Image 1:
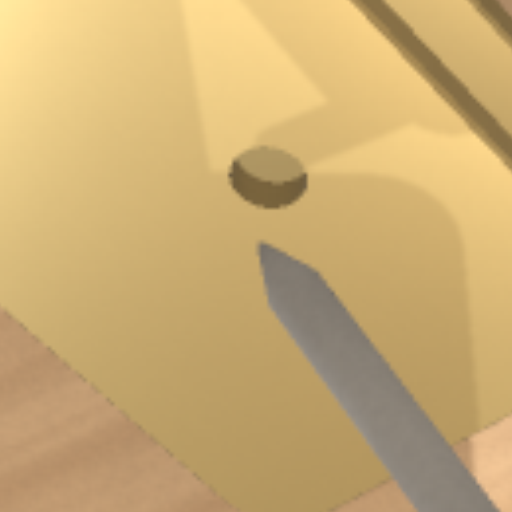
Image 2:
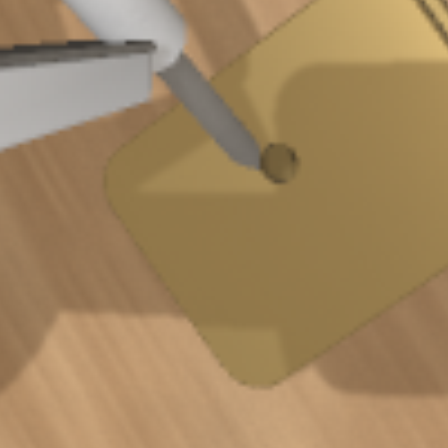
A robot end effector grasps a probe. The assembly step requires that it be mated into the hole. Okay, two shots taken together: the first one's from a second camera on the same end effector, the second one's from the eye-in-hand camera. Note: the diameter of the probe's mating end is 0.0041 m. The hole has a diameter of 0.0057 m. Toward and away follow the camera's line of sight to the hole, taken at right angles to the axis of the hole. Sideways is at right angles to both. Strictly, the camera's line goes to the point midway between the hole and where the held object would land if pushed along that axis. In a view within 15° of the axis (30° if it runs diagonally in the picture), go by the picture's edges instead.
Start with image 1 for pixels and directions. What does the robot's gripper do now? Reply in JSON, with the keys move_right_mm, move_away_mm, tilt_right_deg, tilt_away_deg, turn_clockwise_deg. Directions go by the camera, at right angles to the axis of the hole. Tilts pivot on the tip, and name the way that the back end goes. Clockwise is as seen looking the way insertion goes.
{"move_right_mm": -0.4, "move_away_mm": 0.4, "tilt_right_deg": -28, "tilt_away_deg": 10, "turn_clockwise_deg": 0}
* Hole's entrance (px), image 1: [268, 177]
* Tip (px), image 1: [261, 244]
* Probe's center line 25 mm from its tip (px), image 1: [412, 449]
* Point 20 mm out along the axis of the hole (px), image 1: [232, 361]
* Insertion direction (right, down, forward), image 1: [0.00, -0.65, 0.76]
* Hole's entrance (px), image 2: [278, 163]
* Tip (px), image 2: [258, 167]
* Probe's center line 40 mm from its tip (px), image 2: [145, 33]
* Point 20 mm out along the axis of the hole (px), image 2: [231, 184]
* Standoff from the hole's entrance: 8 mm
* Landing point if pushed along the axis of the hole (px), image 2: [276, 159]
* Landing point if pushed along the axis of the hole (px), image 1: [274, 174]
